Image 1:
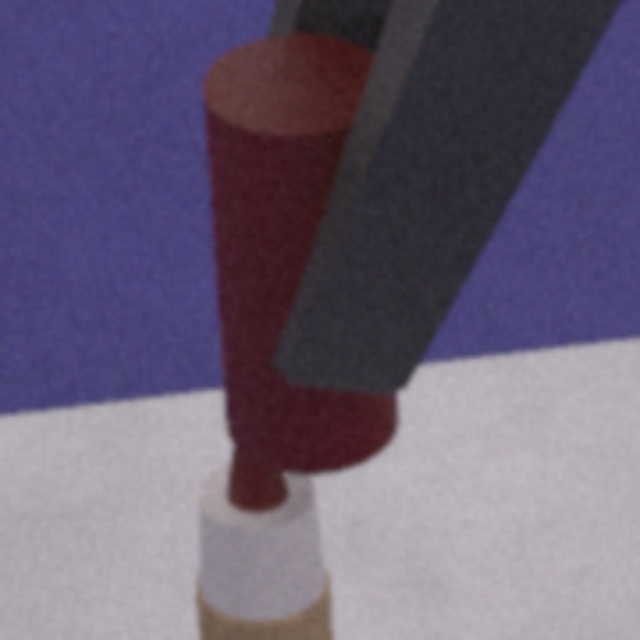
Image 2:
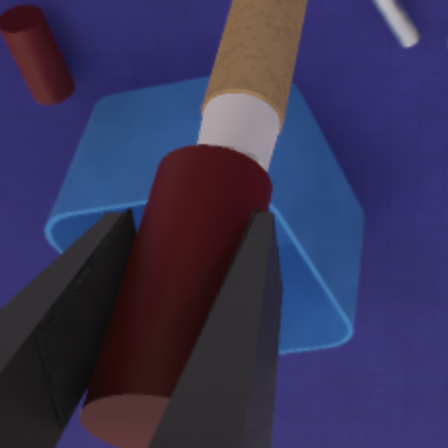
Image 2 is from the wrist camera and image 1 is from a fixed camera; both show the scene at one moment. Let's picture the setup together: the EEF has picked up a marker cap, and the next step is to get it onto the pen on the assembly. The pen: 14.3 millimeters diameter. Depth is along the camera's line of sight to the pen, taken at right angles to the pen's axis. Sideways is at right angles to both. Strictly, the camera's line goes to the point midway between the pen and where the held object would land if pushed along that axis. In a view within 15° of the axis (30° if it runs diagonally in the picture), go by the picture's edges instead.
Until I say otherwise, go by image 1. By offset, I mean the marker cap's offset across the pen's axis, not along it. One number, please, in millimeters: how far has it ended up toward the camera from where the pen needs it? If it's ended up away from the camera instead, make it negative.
-1.2 mm

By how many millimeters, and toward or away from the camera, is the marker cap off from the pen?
1.2 mm away from the camera.

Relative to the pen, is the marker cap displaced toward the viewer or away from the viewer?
Away from the viewer

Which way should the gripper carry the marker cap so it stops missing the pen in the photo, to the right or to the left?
It should carry it to the left.

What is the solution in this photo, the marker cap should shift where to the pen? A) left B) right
A
